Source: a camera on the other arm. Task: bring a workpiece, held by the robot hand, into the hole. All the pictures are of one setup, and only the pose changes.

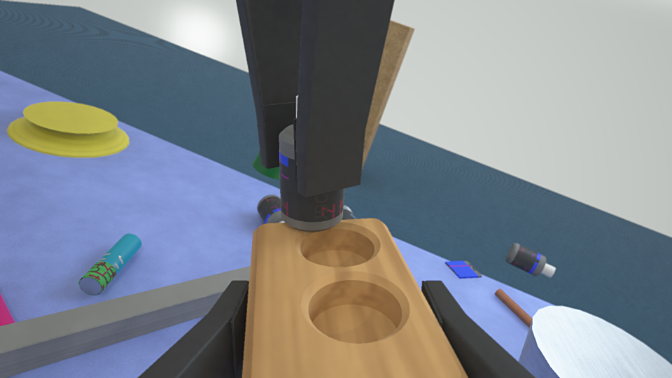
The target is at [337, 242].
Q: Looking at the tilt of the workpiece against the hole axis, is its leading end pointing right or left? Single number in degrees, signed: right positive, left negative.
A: -1
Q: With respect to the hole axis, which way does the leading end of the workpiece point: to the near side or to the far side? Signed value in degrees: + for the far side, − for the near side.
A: 2
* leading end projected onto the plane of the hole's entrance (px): [311, 219]

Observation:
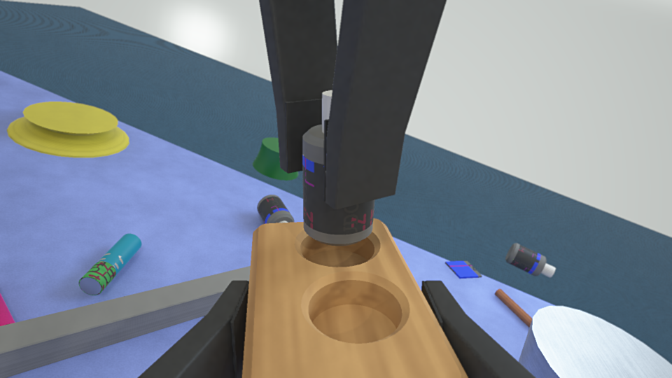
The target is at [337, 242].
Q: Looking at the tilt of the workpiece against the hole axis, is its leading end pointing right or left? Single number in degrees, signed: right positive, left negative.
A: 0
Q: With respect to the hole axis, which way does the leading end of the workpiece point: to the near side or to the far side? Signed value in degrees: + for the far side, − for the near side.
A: 0
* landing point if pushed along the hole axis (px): [337, 242]

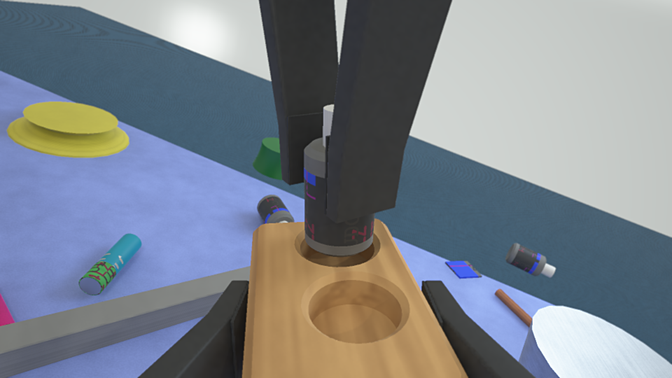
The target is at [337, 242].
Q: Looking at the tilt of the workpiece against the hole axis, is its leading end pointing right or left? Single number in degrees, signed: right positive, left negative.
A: 0
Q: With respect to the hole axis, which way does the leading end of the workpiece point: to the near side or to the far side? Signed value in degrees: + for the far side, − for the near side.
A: 0
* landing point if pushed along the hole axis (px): [338, 241]

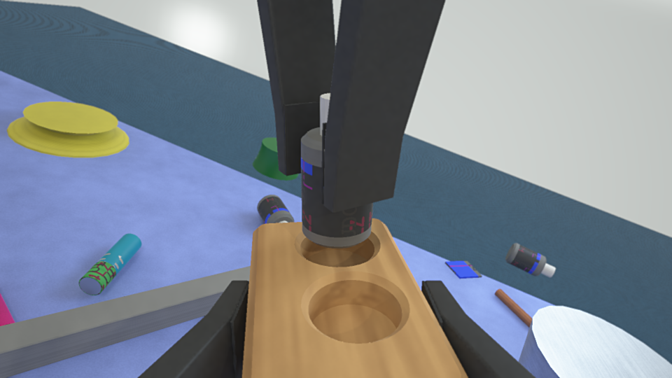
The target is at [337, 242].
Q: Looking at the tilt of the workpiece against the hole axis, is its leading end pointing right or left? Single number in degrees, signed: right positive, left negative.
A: 0
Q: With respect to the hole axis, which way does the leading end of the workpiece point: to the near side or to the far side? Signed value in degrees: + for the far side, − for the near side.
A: 0
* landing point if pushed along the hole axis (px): [336, 242]

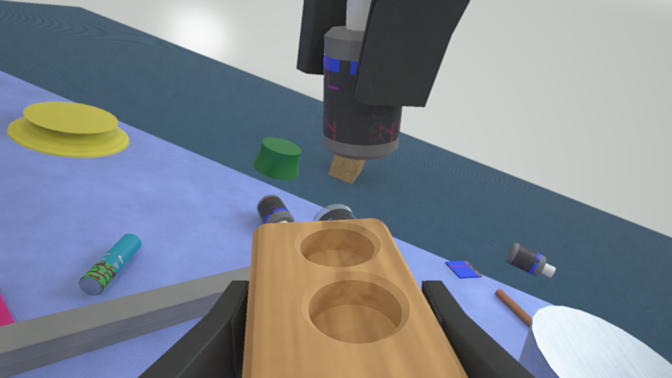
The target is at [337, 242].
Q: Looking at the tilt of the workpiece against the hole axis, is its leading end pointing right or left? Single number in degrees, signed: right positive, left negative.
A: -1
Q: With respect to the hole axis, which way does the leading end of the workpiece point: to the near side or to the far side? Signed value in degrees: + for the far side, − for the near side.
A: 2
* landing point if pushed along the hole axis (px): [355, 241]
